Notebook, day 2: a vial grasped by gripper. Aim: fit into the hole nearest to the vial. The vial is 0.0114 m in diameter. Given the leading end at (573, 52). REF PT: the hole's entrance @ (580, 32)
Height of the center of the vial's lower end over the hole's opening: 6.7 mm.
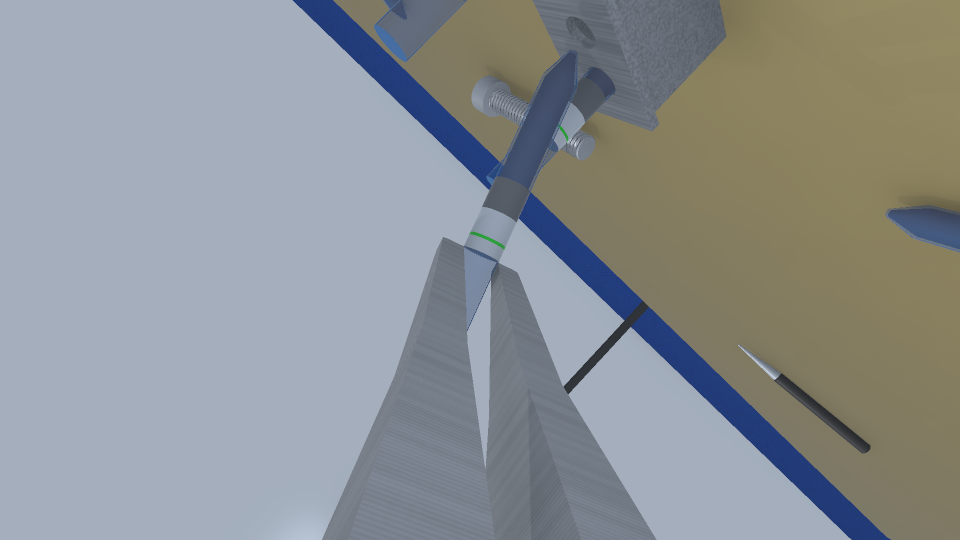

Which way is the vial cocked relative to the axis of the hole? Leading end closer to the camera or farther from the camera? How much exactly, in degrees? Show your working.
If it were straight, the vial would be seen about 65° from end-on
It's seen about 61° from end-on
Its tail end leans 65 - 61 = 4° closer to the camera, so its leading end points farther from the camera
So: farther, 4°
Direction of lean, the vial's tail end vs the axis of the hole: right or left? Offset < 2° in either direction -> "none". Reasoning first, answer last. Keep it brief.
Leading end at (573, 52)
50 mm back along its center line: (506, 198)
If it were straight, that would be at (461, 168)
The difference has a component of 52.7 px right
At about 3.33 px/mm, that's 52.7 / 3.33 = 15.8 mm
Its tail end leans asin(15.8 / 50) = 18° that way, so its leading end points left
So: right
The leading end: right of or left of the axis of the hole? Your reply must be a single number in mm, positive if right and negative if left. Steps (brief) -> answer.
Leading end at (573, 52), hole at (580, 32)
Gap along the axis ≈ 6.7 mm
Pushed straight in, it lands at (587, 37)
Its miss has a component of 8.3 px right
Scale that way ≈ 3.28 px/mm
Offset = 8.3 / 3.28 = 2.5 mm
So: 2.5
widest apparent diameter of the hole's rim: 39 px
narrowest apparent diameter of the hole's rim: 19 px
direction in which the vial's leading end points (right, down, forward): [0.41, -0.91, 0.08]
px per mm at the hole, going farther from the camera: 1.6
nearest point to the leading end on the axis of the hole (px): (565, 48)
